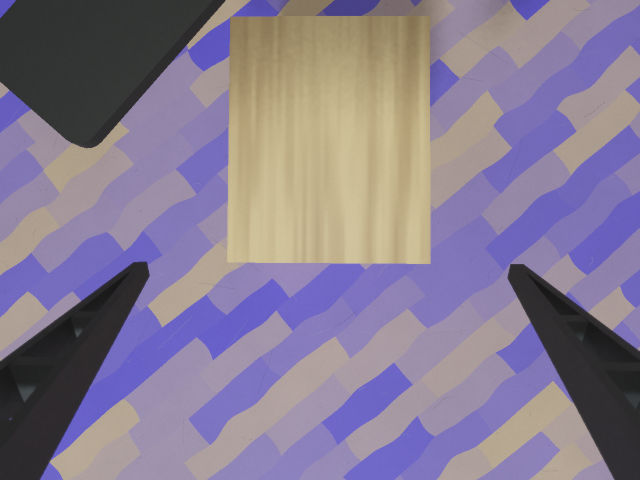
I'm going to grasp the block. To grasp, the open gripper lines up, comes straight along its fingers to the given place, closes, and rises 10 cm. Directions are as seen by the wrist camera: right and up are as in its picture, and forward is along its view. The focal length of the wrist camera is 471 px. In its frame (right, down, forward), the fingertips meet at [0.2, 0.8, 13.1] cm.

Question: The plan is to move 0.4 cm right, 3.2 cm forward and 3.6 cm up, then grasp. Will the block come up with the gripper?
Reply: Yes.

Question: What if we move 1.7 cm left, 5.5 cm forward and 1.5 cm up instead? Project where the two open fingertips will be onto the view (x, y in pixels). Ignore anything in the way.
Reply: [155, 223] and [409, 224]

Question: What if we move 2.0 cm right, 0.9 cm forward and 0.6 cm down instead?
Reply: [226, 286] and [564, 289]

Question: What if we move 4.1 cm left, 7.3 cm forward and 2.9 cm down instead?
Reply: [114, 326] and [345, 328]

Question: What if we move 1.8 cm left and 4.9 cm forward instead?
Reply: [147, 260] and [409, 262]

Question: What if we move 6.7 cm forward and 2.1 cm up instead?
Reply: [206, 208] and [444, 209]

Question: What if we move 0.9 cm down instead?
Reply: [148, 300] and [508, 303]
